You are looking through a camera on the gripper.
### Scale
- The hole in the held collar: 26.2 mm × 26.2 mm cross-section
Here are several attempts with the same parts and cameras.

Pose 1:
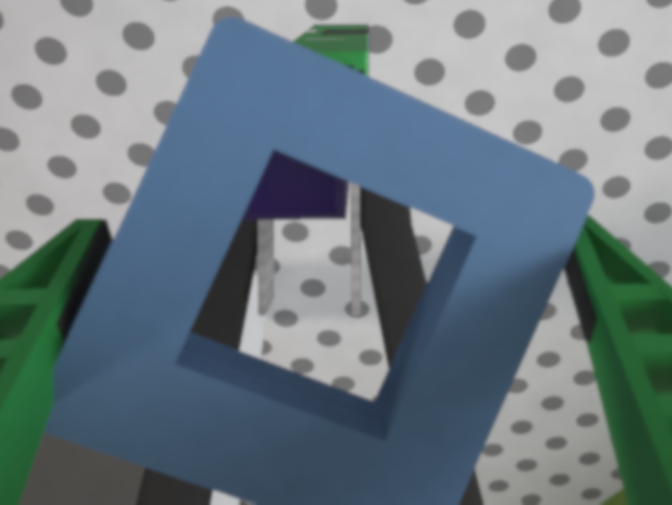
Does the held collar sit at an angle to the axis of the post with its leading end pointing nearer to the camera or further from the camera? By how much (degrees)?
6 degrees further
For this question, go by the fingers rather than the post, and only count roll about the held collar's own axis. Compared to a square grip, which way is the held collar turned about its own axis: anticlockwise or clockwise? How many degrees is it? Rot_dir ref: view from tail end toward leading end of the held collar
25 degrees clockwise
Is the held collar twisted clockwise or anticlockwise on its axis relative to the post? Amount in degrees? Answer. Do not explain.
26 degrees clockwise
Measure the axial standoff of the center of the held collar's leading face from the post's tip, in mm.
7.3

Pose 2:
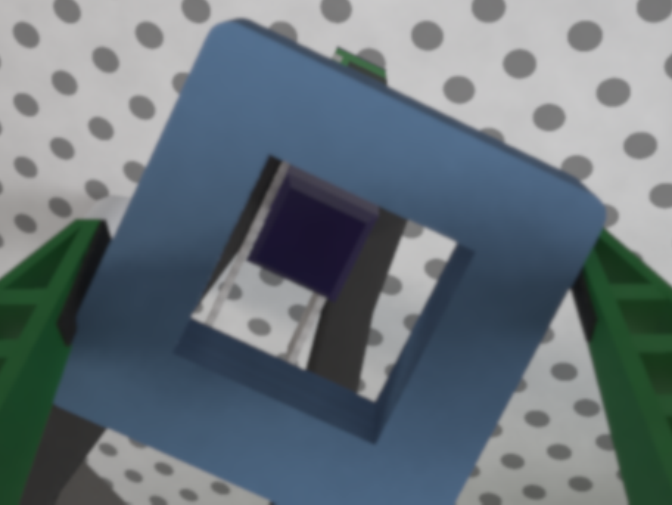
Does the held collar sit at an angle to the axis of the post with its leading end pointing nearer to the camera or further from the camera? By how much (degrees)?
0 degrees
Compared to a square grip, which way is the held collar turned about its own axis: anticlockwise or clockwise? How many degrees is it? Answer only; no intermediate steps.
26 degrees clockwise
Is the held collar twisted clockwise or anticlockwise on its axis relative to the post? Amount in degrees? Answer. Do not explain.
0 degrees
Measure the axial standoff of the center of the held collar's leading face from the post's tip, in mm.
10.1

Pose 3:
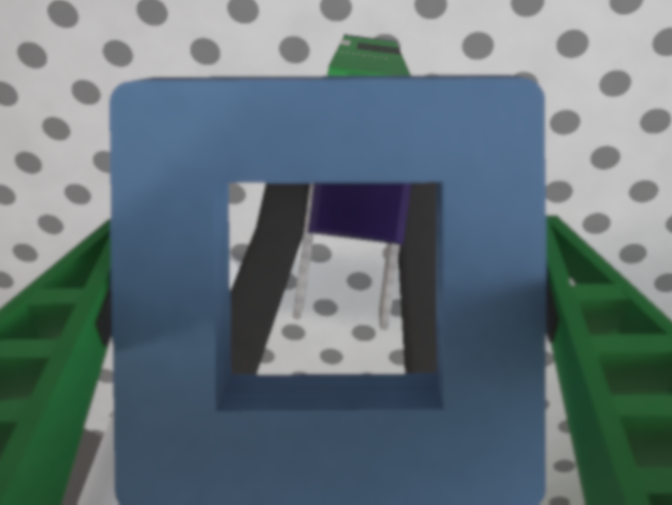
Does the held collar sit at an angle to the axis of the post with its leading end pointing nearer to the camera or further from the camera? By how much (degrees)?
5 degrees further
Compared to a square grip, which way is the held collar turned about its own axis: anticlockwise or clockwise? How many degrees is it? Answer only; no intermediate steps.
0 degrees
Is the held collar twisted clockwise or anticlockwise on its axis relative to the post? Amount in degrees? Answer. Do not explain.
8 degrees anticlockwise
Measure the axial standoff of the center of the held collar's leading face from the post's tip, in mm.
14.0

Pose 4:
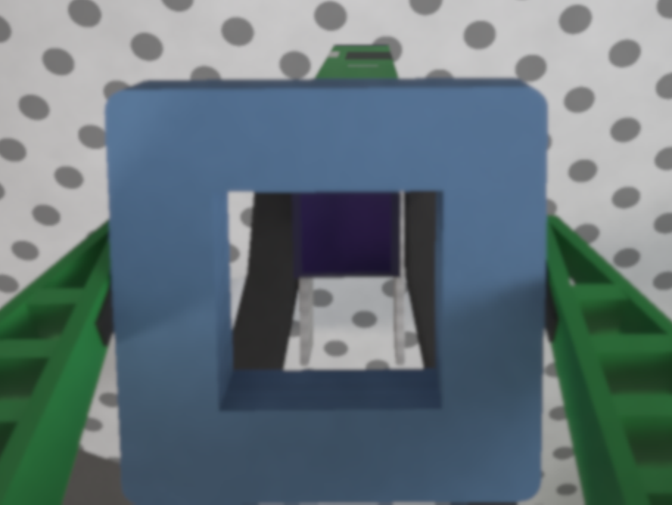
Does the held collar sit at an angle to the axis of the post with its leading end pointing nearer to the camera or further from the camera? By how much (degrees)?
0 degrees
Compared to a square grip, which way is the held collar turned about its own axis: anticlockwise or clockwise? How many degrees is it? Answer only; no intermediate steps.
0 degrees
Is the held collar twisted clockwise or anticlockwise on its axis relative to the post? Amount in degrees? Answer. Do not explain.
0 degrees
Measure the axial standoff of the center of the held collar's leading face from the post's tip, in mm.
3.4

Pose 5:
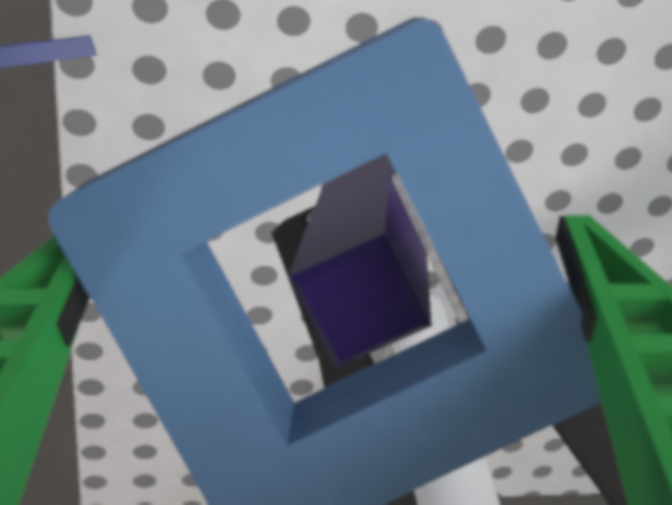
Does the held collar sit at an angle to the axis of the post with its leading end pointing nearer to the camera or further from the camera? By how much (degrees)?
2 degrees further
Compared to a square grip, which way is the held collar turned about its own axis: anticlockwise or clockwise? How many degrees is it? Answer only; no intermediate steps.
26 degrees anticlockwise
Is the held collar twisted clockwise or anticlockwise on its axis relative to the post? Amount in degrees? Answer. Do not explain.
0 degrees
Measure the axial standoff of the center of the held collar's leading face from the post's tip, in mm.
2.4

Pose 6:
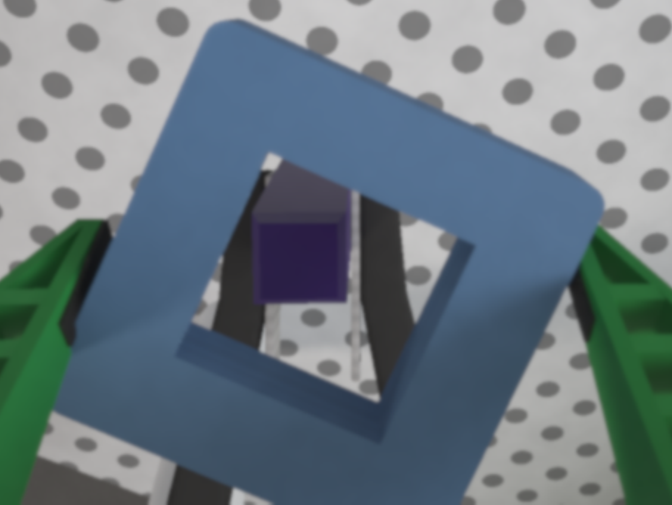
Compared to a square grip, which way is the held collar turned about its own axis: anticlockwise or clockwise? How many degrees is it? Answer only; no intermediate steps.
25 degrees clockwise
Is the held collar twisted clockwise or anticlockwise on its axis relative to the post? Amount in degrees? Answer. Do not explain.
25 degrees clockwise
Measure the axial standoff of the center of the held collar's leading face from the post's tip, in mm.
16.2
